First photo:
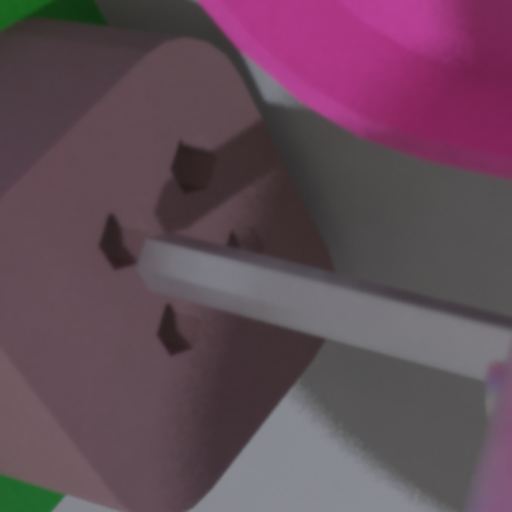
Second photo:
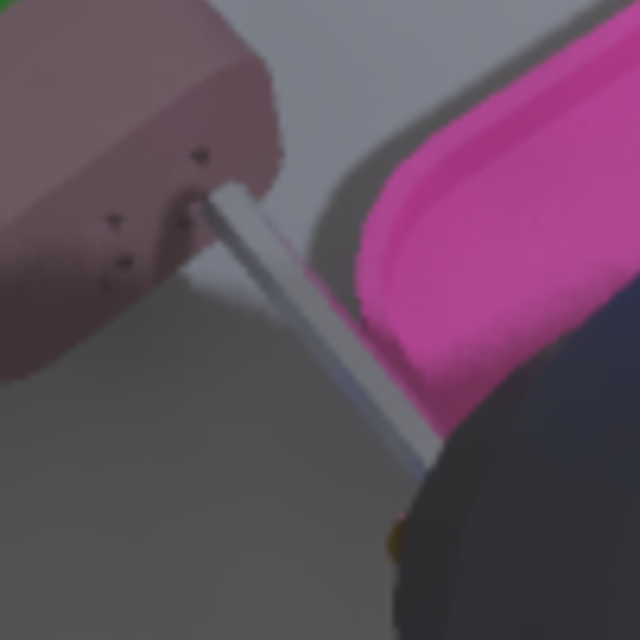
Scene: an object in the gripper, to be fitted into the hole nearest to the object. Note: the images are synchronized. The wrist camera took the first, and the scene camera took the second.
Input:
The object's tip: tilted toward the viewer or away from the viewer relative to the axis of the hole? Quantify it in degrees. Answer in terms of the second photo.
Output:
Away, 0.7°

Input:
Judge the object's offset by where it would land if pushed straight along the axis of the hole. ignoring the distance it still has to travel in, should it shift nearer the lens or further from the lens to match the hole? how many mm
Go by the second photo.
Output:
further from the lens, 1 mm

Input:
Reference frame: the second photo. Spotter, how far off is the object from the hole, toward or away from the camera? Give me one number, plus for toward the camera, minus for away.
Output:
+1 mm

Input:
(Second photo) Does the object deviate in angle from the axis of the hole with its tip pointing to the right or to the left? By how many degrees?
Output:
Right, 2.5°

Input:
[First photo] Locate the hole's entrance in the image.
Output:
[124, 239]

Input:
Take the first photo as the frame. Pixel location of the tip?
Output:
[156, 260]

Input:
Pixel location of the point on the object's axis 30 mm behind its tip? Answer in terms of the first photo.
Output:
[449, 336]

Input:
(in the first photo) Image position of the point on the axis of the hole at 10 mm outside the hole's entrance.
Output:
[210, 257]

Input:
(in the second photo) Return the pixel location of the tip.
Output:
[218, 196]

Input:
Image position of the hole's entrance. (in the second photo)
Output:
[188, 167]

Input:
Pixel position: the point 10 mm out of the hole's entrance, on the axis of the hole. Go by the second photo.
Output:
[251, 237]

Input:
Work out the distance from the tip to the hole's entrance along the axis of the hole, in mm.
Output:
5 mm

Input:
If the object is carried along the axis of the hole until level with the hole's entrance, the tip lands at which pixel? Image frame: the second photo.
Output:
[187, 161]

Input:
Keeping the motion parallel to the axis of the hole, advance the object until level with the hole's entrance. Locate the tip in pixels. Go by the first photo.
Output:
[113, 250]
